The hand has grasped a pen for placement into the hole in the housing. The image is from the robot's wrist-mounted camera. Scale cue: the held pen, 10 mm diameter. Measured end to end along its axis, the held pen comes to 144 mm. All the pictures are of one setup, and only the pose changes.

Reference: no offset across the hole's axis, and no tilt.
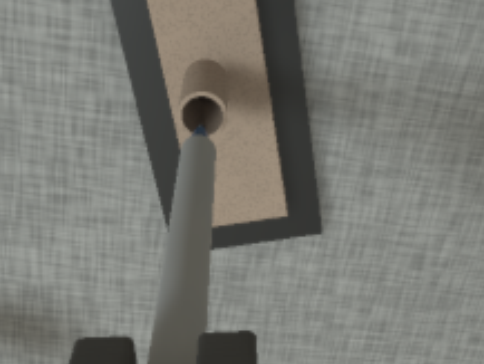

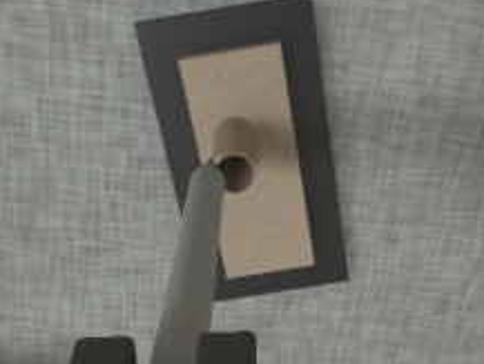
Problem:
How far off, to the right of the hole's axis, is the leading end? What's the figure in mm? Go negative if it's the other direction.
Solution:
-7.7
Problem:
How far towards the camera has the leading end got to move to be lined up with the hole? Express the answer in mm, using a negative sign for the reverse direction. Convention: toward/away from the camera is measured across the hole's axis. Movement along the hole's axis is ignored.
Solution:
-6.7
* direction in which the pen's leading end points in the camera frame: [-0.05, -0.44, 0.89]

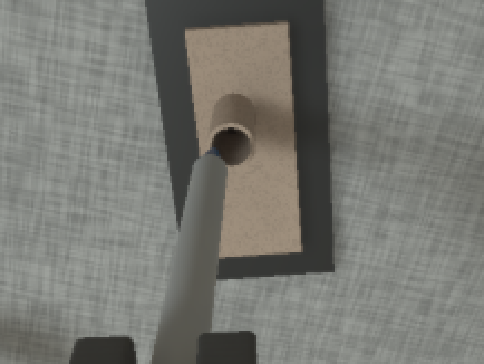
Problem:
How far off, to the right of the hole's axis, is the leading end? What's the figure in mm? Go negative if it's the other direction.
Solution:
-5.4
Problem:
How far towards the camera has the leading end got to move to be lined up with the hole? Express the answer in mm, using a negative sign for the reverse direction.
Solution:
-2.3
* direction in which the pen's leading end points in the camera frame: [-0.04, -0.47, 0.88]

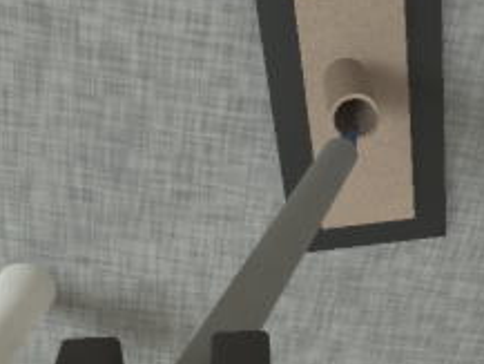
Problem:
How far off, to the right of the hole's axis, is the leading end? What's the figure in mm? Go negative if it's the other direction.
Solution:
0.2
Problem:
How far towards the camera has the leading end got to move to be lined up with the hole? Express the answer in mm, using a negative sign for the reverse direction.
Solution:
0.0
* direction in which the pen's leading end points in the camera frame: [0.29, -0.51, 0.81]

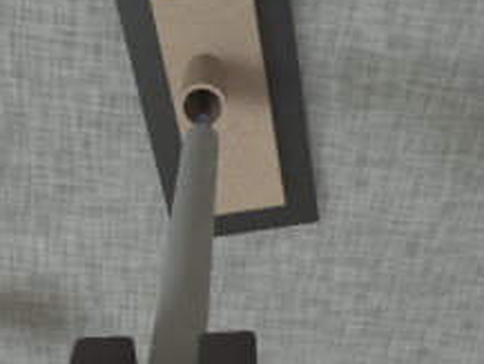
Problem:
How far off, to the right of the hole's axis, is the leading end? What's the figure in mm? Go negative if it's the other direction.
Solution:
0.7
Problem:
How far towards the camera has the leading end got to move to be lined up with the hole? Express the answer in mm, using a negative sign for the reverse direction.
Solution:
-6.0
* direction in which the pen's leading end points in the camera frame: [-0.06, -0.55, 0.83]

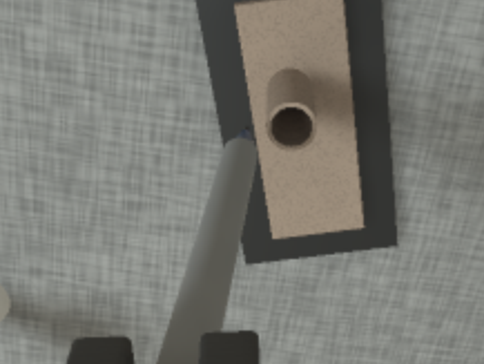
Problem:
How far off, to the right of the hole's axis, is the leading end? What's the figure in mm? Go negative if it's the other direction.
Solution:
-13.8
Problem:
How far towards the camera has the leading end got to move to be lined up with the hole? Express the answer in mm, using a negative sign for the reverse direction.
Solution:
0.0
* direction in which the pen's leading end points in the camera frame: [0.04, -0.52, 0.86]

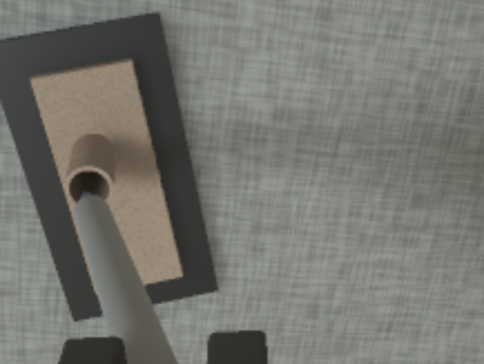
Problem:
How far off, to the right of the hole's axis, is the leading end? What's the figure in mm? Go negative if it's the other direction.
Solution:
-1.3
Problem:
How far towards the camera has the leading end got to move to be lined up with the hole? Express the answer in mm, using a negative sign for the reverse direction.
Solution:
-4.9
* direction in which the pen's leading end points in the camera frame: [-0.34, -0.36, 0.87]

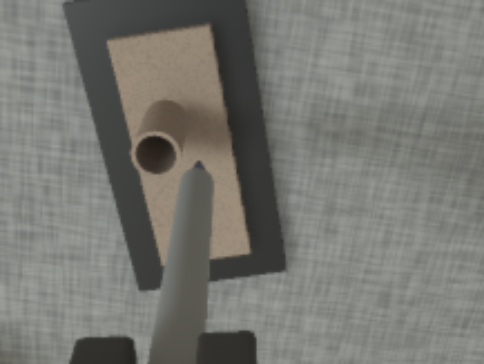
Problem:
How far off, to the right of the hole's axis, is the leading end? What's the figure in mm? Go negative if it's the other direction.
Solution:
13.8
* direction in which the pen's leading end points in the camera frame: [-0.07, -0.44, 0.90]
